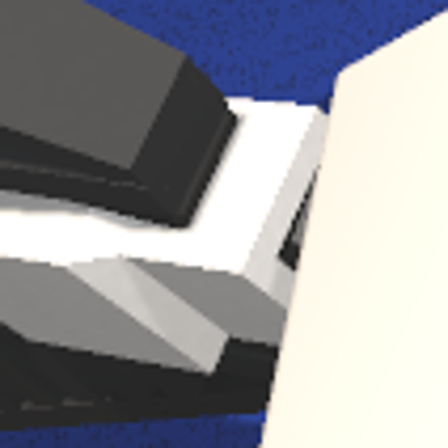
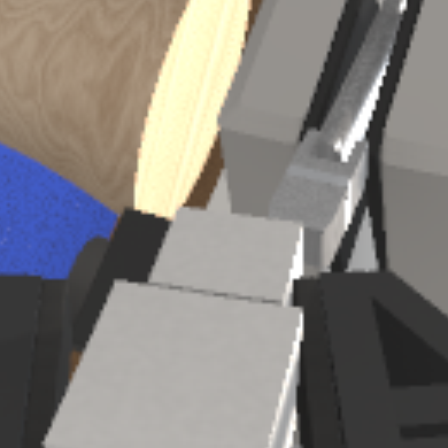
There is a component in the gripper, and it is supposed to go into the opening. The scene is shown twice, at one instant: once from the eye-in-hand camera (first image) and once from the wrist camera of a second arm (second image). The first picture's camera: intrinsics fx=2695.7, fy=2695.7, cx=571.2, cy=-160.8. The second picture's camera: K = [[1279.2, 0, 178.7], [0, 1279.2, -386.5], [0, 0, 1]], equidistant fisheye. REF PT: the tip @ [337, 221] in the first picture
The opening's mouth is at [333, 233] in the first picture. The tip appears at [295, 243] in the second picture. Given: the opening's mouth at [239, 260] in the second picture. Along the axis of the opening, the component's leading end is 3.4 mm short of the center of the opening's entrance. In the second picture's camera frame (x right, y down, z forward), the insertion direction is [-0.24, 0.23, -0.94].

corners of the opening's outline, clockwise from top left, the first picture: [322, 154], [388, 209], [343, 311], [275, 257]
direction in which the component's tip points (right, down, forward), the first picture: [-0.71, 0.16, 0.69]
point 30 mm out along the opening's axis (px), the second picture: [307, 37]
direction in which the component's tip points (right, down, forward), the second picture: [-0.39, 0.30, -0.87]
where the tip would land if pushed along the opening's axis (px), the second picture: [287, 275]
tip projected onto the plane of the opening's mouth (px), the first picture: [283, 214]
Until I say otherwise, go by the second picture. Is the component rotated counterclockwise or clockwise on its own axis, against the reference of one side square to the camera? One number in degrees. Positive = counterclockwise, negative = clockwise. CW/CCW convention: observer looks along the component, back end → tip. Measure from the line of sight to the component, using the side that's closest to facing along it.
-16
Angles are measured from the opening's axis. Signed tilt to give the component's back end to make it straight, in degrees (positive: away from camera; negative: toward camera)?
+6°
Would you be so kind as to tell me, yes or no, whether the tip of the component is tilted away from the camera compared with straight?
Yes
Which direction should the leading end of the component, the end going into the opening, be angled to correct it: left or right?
right
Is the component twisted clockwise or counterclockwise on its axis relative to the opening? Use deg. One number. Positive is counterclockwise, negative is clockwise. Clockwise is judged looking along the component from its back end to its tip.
0
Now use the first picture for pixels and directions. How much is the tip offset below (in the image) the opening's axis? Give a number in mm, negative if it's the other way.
-0.6
